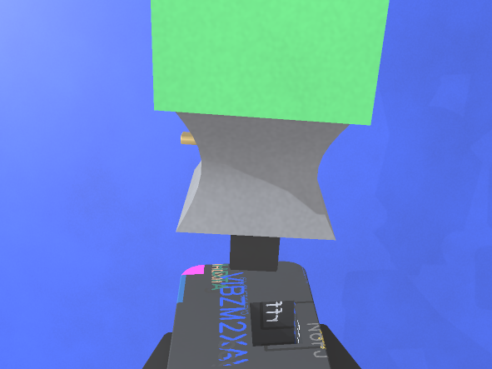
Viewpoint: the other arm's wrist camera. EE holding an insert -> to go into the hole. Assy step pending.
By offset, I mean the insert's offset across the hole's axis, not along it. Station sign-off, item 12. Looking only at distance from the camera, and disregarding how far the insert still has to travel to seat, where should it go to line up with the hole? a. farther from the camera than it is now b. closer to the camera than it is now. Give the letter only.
a
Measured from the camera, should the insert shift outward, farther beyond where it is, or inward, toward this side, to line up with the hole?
Outward
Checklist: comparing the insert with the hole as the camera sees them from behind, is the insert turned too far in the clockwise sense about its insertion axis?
Yes
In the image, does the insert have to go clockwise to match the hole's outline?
No.
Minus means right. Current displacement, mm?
3.9 mm
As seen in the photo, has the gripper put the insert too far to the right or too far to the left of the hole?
It has put it too far to the left.
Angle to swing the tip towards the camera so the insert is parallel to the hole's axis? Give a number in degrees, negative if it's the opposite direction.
0
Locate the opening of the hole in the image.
(274, 321)
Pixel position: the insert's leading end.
(253, 253)
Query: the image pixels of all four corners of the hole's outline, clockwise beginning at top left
(249, 302), (294, 300), (303, 343), (252, 346)
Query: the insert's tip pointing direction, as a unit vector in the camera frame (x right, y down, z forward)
[-0.08, 0.88, 0.47]
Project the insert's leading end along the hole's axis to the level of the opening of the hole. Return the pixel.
(255, 325)
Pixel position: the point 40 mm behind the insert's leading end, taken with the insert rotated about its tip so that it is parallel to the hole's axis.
(245, 22)
